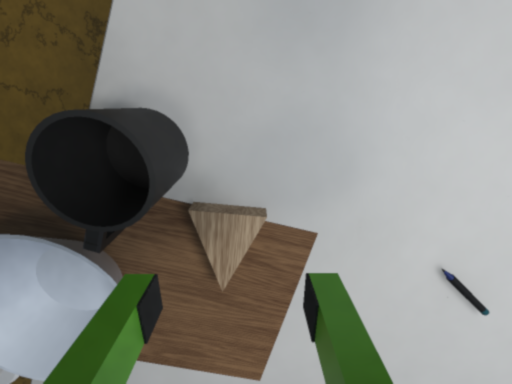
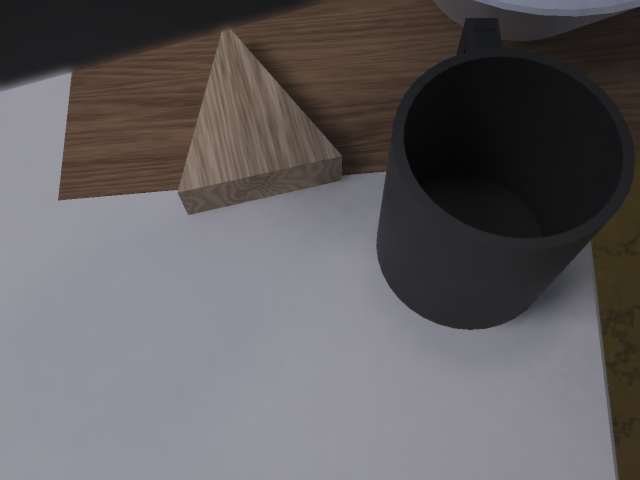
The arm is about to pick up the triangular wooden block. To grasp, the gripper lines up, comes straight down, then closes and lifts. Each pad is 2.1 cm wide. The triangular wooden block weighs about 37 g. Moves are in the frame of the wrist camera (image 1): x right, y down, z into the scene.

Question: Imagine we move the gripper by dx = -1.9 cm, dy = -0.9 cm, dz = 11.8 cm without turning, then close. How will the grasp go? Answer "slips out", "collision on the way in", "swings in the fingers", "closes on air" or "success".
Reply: success
